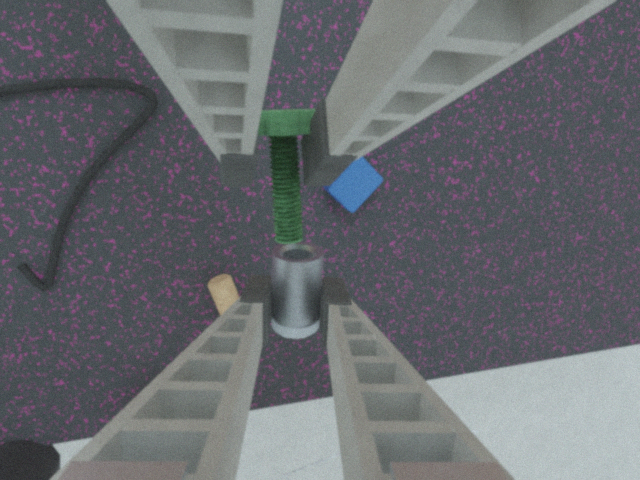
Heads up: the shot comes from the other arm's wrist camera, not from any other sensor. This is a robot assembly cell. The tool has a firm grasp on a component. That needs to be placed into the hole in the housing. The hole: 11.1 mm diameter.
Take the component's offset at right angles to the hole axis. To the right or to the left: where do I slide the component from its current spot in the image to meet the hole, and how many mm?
To the right, 3 mm
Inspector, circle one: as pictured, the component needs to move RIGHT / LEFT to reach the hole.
Right
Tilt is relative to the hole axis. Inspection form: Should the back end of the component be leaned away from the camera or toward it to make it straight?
The back end should be leaned 3° toward the camera.
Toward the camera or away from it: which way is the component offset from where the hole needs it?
Toward
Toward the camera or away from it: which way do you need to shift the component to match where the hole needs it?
Away
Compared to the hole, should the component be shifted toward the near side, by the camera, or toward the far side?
Toward the far side, 5 mm.
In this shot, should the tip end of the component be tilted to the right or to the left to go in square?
It should be tilted to the left.
